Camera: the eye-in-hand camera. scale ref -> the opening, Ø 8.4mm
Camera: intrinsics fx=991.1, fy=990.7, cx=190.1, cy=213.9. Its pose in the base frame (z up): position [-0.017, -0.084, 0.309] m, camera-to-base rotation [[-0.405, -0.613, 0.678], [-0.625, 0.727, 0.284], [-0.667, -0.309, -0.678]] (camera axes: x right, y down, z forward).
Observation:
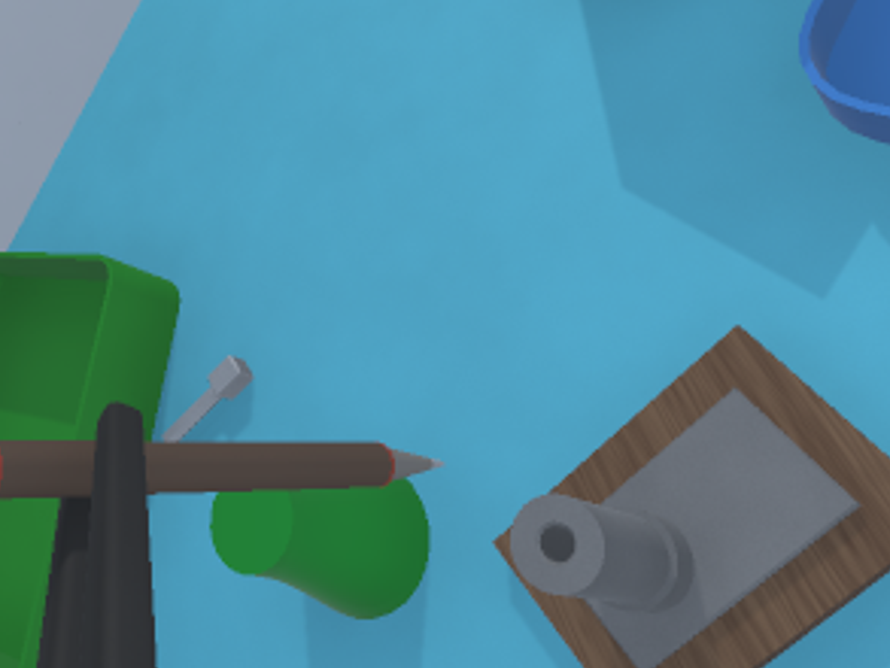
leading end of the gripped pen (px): [443, 463]
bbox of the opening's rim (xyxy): [538, 525, 573, 562]
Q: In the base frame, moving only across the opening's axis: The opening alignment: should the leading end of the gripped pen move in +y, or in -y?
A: +y
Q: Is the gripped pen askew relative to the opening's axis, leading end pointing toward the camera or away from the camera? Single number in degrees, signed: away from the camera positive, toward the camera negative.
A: -10.3
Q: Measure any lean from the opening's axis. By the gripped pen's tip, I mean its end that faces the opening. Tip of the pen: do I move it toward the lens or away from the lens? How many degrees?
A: Away from the lens, 10.3°
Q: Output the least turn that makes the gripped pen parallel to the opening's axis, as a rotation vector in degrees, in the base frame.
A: [14, -1, 0]
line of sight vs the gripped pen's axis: 40.3°
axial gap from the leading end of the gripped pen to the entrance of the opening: 63.6 mm
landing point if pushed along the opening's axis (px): [576, 501]
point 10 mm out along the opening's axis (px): [537, 539]
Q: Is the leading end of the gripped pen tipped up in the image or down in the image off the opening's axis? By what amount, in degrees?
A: up, 10.1°
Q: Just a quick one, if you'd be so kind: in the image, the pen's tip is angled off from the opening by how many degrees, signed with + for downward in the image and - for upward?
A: -10.1°
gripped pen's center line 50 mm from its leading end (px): [239, 466]
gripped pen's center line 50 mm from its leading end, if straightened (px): [286, 419]
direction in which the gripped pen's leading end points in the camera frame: [0.81, 0.13, 0.57]
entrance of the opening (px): [555, 543]
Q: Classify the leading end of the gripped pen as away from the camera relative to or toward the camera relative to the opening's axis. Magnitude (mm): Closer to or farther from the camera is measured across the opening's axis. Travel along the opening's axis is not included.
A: toward, 3.5 mm
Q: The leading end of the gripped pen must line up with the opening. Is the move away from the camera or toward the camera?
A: away
